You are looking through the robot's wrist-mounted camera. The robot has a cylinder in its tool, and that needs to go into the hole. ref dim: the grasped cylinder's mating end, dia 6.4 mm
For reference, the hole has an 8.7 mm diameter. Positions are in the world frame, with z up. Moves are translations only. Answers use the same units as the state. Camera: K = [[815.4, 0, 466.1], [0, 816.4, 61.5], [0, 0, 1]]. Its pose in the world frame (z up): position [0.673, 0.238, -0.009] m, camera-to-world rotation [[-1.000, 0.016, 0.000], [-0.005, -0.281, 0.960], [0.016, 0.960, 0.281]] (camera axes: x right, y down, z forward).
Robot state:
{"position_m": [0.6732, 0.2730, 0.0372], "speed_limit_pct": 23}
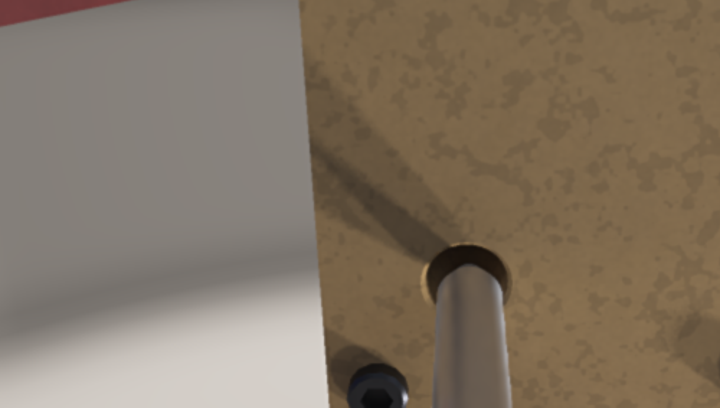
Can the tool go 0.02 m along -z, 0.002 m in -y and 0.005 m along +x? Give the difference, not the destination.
[0.0050, -0.0020, -0.0200]
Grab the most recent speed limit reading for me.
23%
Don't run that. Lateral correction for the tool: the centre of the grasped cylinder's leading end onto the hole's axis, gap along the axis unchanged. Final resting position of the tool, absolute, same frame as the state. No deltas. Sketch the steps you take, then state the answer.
Now at [0.6732, 0.2730, 0.0372]
Move by [0.0003, 0.0000, 0.0010]
x: 0.6732 + 0.0003 = 0.6735
y: 0.2730 + 0.0000 = 0.2730
z: 0.0372 + 0.0010 = 0.0382
Answer: [0.6735, 0.2730, 0.0382]
